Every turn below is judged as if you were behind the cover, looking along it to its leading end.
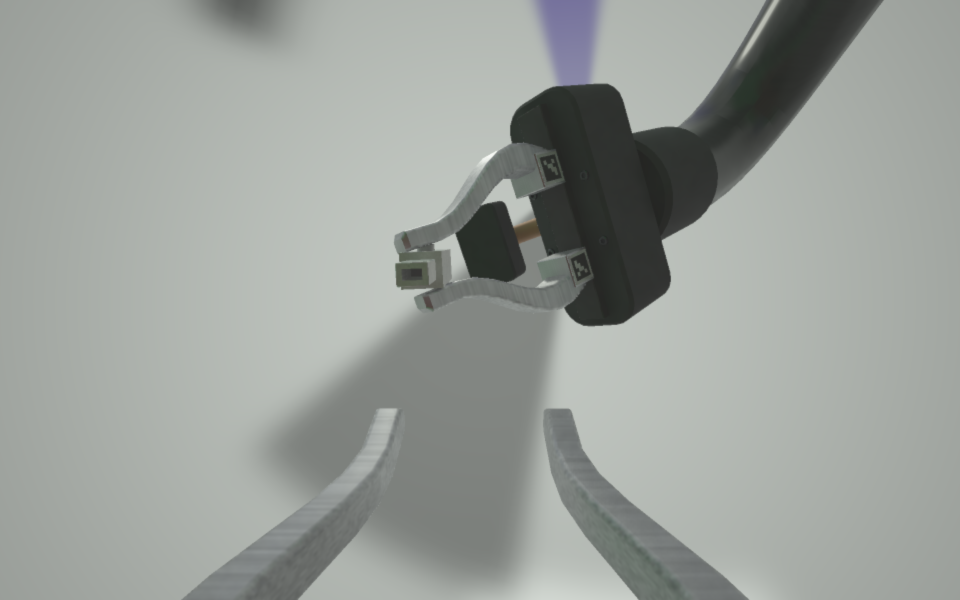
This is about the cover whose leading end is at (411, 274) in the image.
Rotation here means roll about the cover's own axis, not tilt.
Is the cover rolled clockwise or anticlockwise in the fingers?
Anticlockwise

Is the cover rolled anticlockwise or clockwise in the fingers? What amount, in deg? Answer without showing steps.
Anticlockwise, 16°
